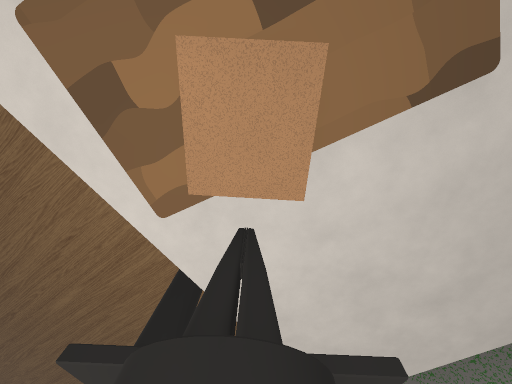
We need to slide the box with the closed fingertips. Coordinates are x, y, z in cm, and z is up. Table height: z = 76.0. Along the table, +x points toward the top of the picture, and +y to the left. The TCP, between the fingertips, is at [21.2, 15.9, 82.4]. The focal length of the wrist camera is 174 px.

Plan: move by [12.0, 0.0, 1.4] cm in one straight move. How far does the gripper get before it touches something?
About 2.8 cm

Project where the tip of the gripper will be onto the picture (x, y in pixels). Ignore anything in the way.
[240, 45]

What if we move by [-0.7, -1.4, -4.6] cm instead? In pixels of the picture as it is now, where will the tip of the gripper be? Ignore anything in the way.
[263, 216]

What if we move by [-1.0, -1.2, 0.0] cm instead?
[260, 244]
